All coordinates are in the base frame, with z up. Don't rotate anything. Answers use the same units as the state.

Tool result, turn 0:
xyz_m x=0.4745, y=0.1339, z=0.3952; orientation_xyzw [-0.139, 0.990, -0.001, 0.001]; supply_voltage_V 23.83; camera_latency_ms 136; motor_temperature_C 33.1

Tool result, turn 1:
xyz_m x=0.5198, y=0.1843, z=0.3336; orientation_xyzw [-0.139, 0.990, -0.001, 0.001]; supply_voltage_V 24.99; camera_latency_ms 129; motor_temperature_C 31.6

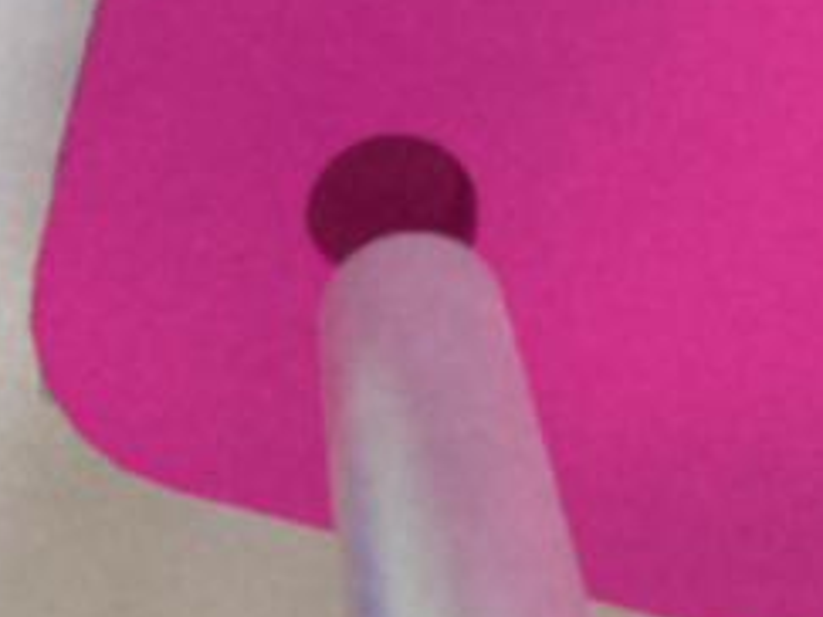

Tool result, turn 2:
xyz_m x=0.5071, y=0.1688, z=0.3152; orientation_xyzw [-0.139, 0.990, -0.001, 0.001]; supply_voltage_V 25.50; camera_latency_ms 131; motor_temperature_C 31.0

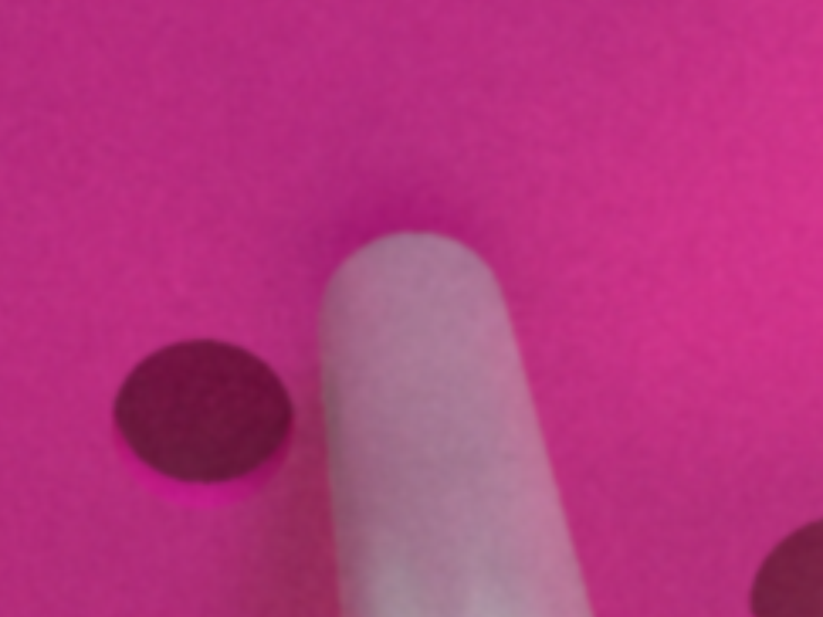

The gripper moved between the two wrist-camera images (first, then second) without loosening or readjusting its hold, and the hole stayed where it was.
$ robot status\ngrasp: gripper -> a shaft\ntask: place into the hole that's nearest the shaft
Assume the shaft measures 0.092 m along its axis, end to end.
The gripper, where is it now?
x=0.5071, y=0.1688, z=0.3152
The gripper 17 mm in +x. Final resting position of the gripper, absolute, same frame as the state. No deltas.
x=0.5241, y=0.1688, z=0.3152
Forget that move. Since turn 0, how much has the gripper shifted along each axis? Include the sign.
x=0.0326, y=0.0349, z=-0.0800
